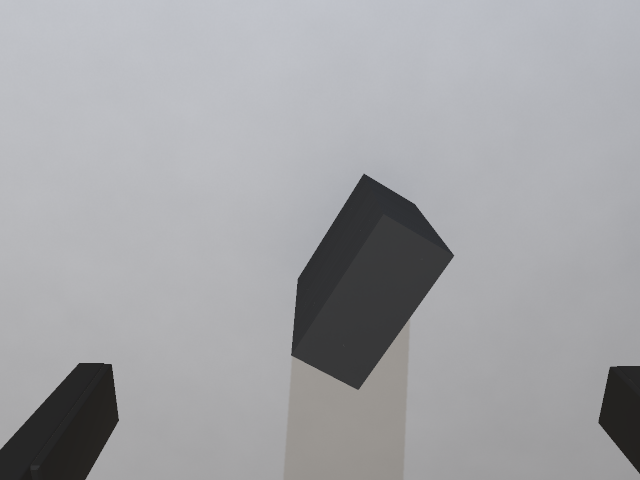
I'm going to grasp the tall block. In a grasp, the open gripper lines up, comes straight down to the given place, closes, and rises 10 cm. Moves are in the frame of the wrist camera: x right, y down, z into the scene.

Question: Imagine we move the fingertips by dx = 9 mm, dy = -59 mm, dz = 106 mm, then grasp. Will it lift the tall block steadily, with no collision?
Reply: No

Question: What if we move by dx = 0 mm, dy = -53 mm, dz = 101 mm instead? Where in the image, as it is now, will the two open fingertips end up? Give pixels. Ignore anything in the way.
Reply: (215, 185) and (465, 188)

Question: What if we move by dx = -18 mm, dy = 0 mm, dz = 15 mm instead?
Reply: (64, 373) and (491, 375)
